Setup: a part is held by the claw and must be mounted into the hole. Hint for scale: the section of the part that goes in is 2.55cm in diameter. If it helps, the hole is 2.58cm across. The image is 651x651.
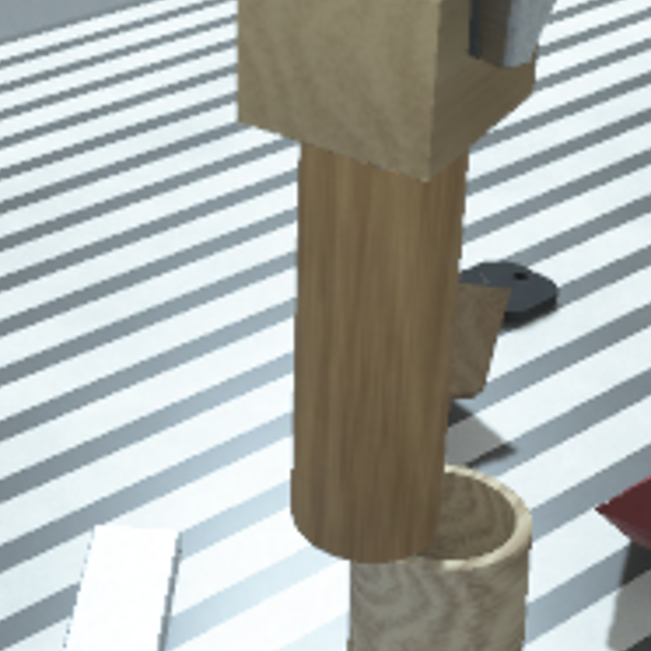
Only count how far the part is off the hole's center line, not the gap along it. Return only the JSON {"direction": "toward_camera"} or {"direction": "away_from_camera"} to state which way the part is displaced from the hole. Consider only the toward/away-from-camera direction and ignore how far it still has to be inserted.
{"direction": "toward_camera"}
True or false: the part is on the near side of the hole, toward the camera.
True
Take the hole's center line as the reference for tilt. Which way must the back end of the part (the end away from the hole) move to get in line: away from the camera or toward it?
Away from the camera
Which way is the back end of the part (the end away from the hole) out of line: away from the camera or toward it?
Toward it
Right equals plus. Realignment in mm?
12.9 mm
